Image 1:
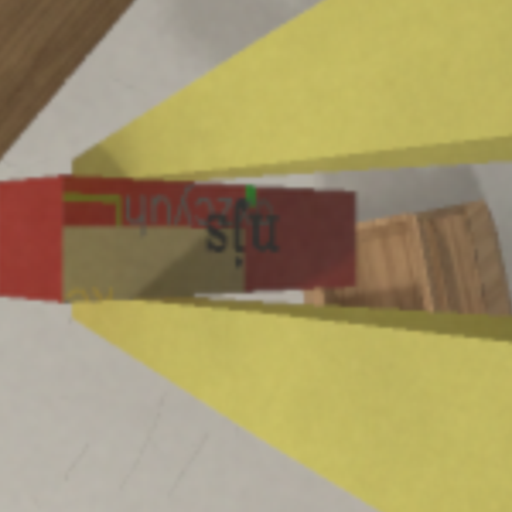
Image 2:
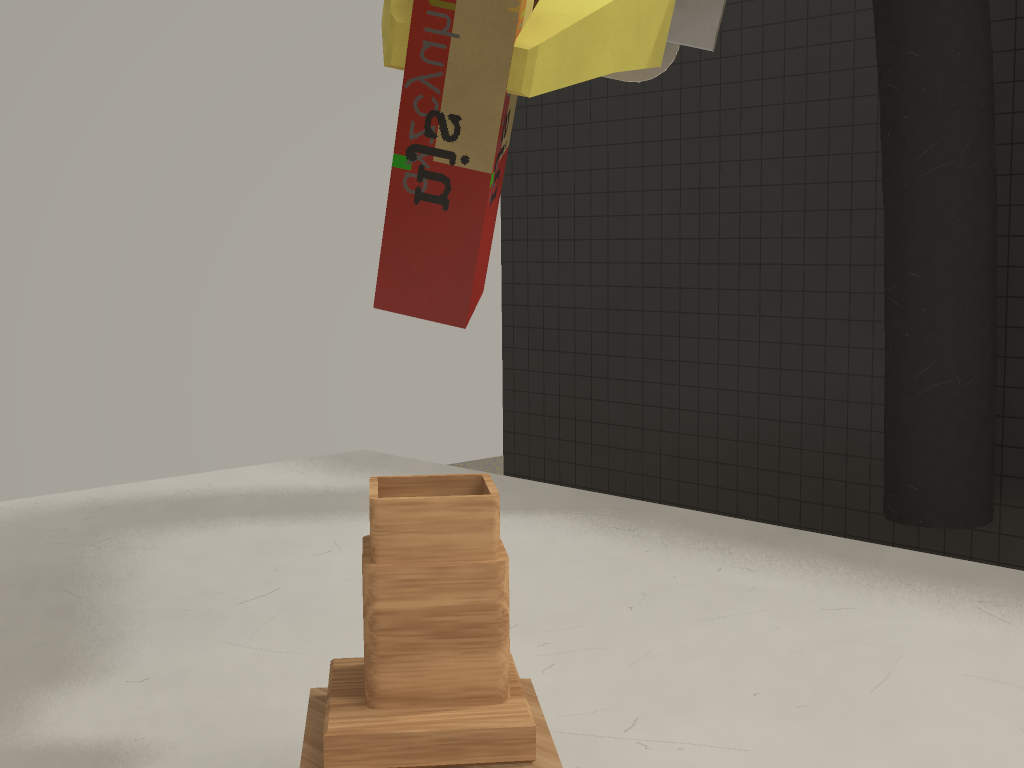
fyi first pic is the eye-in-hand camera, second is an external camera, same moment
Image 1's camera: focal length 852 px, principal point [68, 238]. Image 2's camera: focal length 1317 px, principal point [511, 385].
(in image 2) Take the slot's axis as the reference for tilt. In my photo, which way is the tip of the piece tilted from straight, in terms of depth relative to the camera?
Away from the camera
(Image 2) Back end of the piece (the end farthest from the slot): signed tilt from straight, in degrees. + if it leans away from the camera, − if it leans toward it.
-23°
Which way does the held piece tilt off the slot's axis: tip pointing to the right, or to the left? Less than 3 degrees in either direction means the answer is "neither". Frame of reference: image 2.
left
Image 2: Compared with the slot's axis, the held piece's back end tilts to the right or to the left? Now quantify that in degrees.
9 degrees right
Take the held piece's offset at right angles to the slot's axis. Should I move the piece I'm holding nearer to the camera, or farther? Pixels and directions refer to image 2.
I should move it farther.
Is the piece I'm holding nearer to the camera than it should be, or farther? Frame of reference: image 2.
It's nearer than it should be.
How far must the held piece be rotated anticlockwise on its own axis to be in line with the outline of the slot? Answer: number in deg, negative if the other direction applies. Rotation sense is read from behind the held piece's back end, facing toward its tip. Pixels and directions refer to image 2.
14
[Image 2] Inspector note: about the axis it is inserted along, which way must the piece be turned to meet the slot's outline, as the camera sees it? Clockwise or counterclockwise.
counterclockwise
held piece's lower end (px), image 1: [316, 238]
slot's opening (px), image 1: [368, 273]
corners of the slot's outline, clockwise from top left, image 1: [315, 238], [408, 219], [425, 311], [328, 326]
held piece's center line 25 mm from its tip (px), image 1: [245, 238]
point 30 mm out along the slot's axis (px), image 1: [340, 250]
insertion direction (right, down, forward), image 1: [0.52, 0.23, 0.82]
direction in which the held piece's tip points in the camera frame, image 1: [0.80, 0.00, 0.60]
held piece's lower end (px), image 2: [429, 300]
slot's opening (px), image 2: [432, 485]
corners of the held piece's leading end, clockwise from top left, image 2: [396, 273], [483, 292], [465, 329], [373, 308]
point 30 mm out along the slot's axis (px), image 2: [430, 362]
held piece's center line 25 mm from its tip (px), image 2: [444, 202]
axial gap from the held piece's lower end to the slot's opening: 45 mm
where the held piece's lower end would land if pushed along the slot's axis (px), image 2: [432, 487]
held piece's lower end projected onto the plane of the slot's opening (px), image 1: [361, 274]
